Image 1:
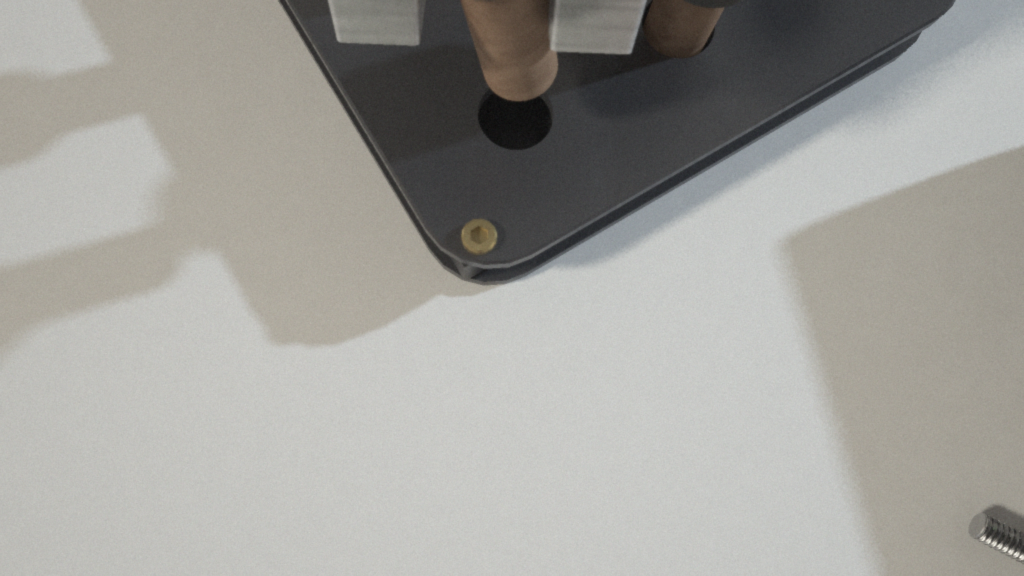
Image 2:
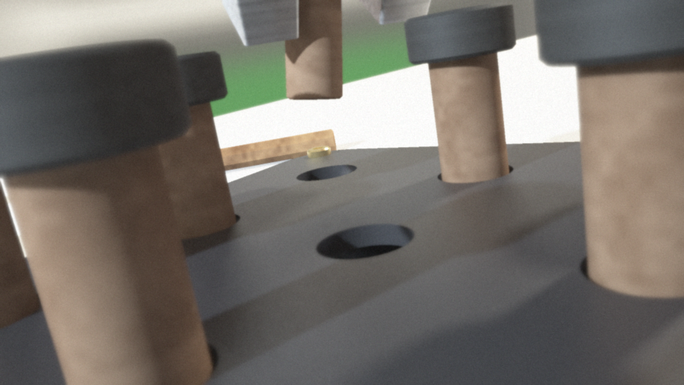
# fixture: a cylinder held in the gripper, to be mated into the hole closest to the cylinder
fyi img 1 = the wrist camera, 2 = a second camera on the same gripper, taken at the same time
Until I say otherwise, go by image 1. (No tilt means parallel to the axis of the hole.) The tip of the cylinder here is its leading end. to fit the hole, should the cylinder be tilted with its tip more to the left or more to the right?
left
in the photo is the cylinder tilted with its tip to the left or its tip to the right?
right
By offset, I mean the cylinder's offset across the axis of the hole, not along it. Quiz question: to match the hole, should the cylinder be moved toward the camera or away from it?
Toward it
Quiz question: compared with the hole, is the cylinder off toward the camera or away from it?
Away from it
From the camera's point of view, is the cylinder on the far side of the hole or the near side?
The far side
